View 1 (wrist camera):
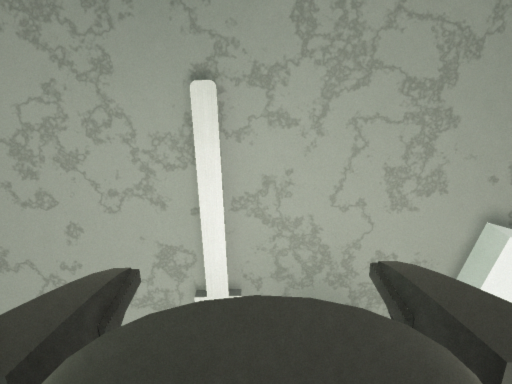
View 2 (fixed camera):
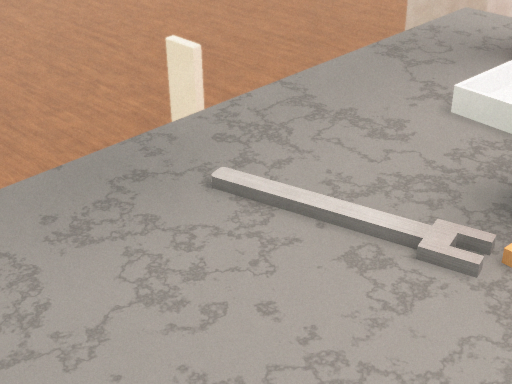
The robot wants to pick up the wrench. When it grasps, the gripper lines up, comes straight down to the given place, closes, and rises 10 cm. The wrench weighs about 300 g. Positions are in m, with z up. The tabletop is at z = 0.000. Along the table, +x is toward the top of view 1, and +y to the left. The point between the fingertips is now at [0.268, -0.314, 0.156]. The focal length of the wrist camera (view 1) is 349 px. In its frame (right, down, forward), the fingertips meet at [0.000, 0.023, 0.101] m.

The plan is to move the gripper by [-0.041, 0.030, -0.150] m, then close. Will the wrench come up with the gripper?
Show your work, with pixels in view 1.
Open fingertips: [166, 210] and [256, 208]
Their height above the table: 0.006 m
Way in: clear.
The fingers overlap it by 0.004 m from their tips.
Width at the pads: 0.016 m
Once gripped, the pads press on it head-on.
Weight: about 300 g
Center of mass: [214, 233], 0.020 m horizontally from the middle of where it's gripped
The pads can hold that.
Answer: Yes

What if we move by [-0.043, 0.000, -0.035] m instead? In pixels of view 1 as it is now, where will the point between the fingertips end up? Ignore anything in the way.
[254, 315]

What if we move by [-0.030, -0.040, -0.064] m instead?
[334, 252]

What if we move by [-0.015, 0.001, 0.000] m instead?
[252, 314]

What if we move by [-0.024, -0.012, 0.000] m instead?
[292, 337]
